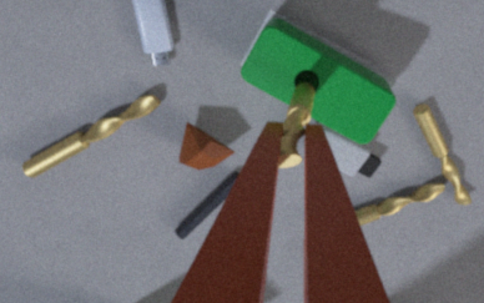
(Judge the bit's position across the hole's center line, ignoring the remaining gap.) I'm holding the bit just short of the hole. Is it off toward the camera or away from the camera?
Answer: It's off away from the camera.

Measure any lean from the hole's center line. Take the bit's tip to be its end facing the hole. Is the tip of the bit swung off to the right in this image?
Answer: Yes.

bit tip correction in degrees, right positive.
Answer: -3
